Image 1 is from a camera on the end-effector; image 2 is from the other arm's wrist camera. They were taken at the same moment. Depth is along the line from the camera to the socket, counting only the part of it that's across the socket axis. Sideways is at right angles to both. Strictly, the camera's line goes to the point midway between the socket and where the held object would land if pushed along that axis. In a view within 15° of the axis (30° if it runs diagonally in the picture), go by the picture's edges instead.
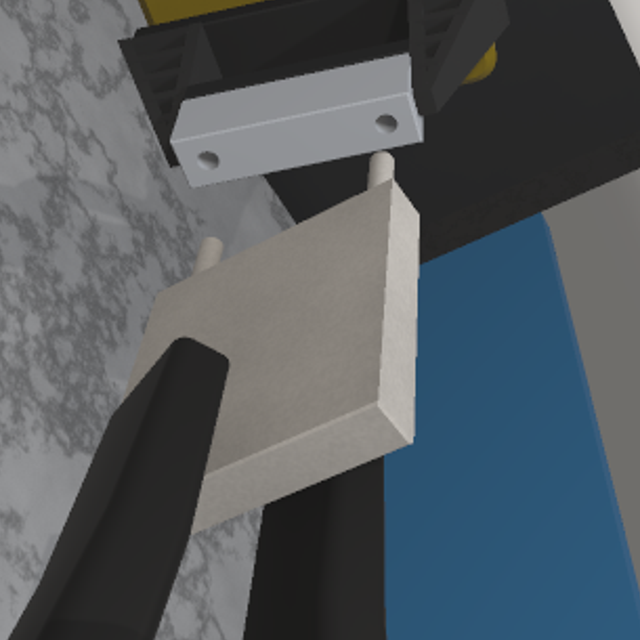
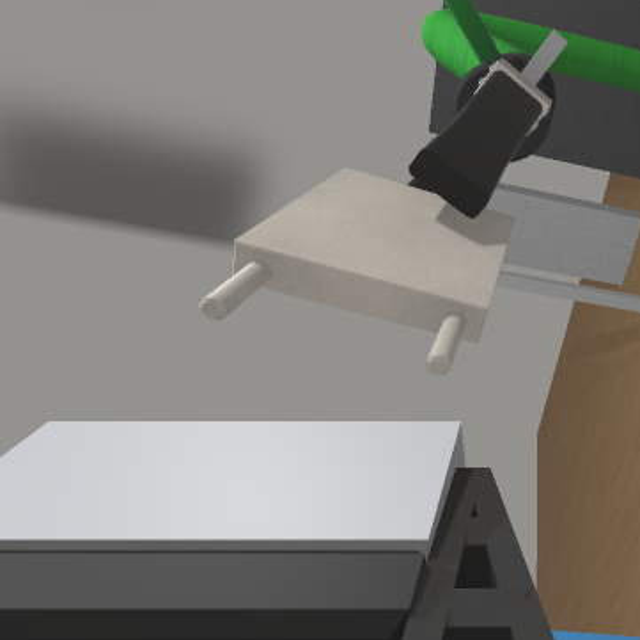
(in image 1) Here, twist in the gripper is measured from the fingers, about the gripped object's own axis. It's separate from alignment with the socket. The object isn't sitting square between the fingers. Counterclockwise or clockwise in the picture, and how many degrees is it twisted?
Clockwise, 23°
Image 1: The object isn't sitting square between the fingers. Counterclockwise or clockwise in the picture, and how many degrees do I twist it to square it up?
Counterclockwise, 23°
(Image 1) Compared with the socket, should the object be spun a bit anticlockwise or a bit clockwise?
clockwise
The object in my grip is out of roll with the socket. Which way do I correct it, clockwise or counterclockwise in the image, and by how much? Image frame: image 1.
Clockwise, by 17°.
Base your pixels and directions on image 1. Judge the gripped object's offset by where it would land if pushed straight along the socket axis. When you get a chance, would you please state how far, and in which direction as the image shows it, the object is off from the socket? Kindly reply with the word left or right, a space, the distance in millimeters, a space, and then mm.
right 1.6 mm
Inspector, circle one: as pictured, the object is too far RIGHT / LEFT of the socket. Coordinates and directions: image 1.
Right
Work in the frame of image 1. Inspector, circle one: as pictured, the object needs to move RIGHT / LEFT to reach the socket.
Left
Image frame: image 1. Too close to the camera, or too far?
Too close.
